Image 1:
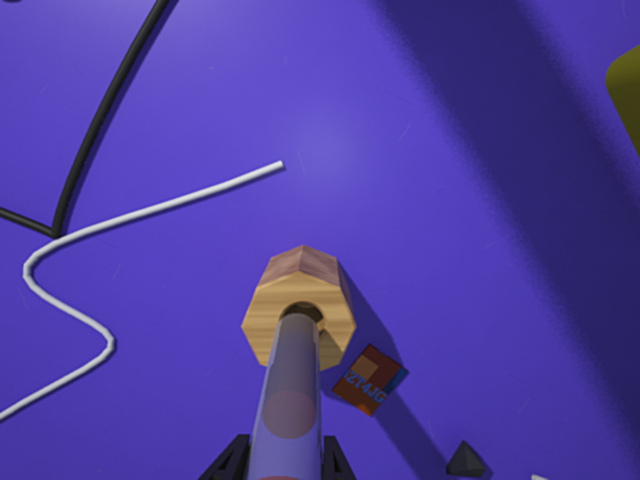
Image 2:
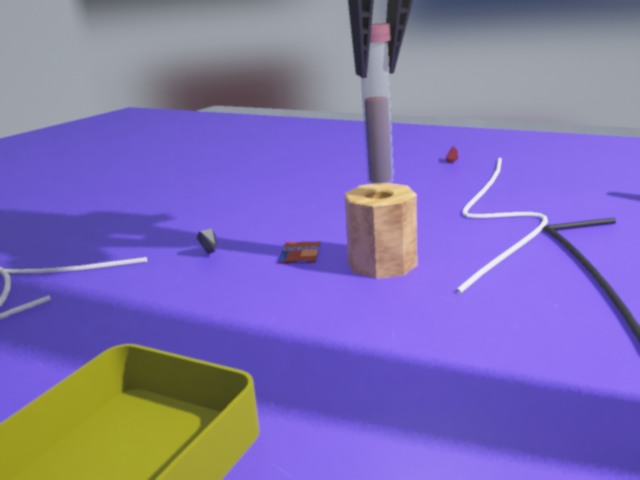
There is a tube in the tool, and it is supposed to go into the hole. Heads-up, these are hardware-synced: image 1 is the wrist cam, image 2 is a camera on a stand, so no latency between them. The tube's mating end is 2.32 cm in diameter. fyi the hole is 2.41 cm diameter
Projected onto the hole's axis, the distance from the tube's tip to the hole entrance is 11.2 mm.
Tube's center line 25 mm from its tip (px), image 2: (378, 153)
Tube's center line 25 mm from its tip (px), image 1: (294, 355)
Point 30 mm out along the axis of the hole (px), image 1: (300, 349)
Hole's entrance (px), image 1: (303, 324)
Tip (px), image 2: (380, 181)
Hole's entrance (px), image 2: (378, 194)
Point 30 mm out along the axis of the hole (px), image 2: (377, 160)
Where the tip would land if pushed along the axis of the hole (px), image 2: (380, 193)
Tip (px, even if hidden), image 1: (296, 333)
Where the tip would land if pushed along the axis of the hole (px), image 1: (298, 324)
